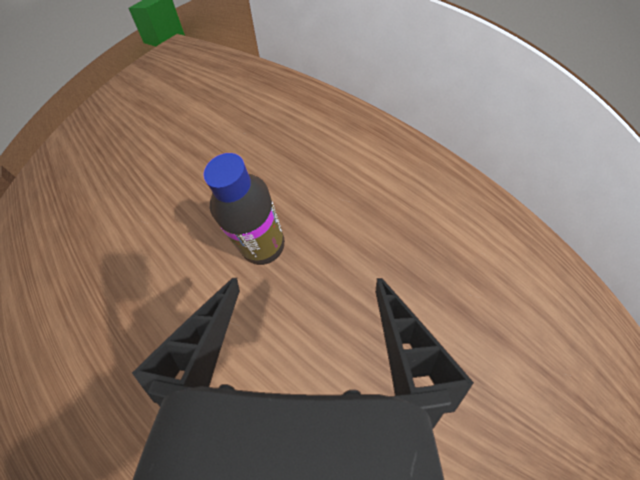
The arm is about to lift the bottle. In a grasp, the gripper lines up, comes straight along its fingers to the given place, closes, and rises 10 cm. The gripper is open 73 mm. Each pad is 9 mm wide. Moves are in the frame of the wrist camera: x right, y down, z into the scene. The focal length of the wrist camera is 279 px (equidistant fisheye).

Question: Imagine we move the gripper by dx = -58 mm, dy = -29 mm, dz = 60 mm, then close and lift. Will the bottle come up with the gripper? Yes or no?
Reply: No

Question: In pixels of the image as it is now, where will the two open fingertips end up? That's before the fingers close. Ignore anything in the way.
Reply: (191, 234) and (280, 233)
